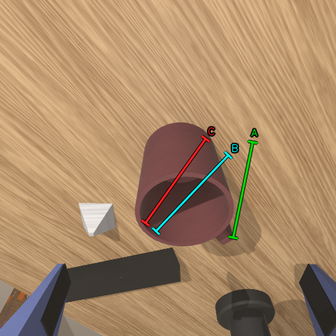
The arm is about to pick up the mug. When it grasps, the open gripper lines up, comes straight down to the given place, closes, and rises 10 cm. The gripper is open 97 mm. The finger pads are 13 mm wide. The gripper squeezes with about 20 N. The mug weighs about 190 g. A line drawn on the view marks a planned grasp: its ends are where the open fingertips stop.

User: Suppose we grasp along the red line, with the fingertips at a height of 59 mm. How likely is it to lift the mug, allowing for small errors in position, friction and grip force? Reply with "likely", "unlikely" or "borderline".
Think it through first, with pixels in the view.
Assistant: Open fingertips: (145, 223) and (205, 138)
Way in: clear.
The fingers overlap it by 25 mm from their tips.
Width at the pads: 71 mm
Once gripped, the pads press on it head-on.
Weight: about 190 g
Center of mass: (185, 179), 17 mm horizontally from the middle of where it's gripped
The pads can hold that.
Answer: likely
